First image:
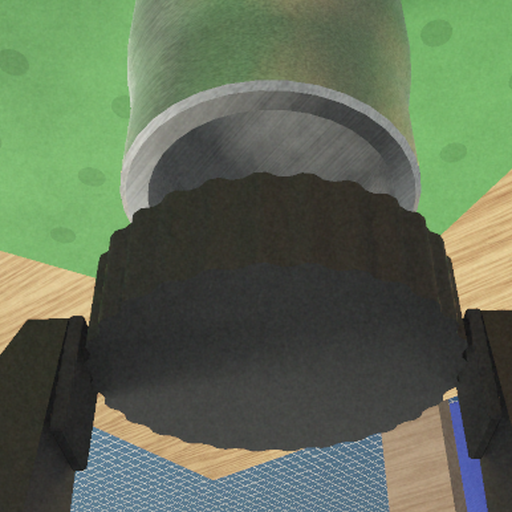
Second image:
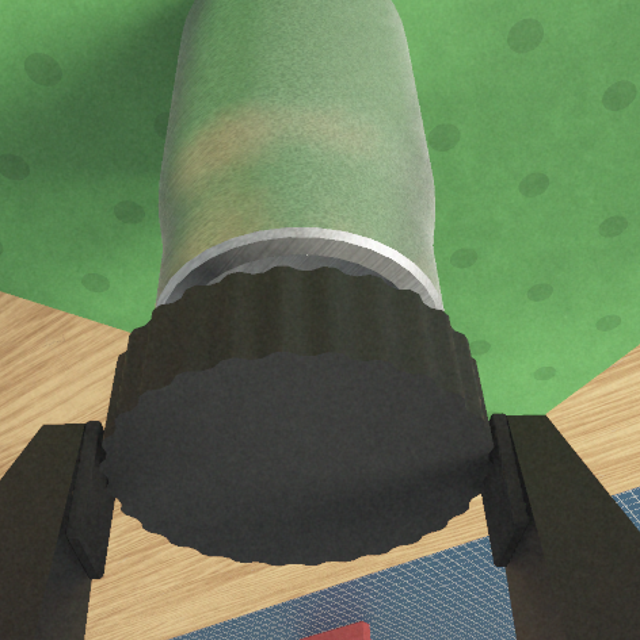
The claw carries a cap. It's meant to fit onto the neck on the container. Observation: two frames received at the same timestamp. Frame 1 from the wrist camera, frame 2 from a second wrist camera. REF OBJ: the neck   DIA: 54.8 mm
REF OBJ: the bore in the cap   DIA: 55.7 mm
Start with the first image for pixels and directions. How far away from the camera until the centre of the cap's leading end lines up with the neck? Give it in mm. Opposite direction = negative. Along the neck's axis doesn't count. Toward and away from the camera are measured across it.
-4.6
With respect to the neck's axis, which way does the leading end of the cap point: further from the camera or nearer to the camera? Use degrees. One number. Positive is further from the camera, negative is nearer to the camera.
-2
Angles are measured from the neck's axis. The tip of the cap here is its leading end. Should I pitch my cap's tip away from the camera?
Yes.
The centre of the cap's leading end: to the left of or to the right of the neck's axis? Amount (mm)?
right, 0.6 mm
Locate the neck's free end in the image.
(272, 206)
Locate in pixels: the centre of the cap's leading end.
(277, 294)
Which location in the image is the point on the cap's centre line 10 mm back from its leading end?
(278, 343)
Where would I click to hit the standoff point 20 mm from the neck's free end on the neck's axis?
(273, 294)
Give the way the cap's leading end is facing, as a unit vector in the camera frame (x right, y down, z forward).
[-0.05, -0.81, 0.58]
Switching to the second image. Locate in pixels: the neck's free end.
(300, 342)
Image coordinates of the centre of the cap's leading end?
(298, 399)
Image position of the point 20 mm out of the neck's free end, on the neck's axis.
(302, 430)
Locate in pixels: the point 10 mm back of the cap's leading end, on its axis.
(299, 447)
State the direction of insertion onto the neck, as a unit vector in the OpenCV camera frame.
[-0.05, -0.79, 0.61]
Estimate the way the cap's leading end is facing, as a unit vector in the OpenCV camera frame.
[-0.05, -0.78, 0.63]
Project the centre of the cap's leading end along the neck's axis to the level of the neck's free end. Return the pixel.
(297, 326)
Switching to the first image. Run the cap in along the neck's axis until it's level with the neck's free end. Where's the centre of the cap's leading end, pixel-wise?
(276, 222)
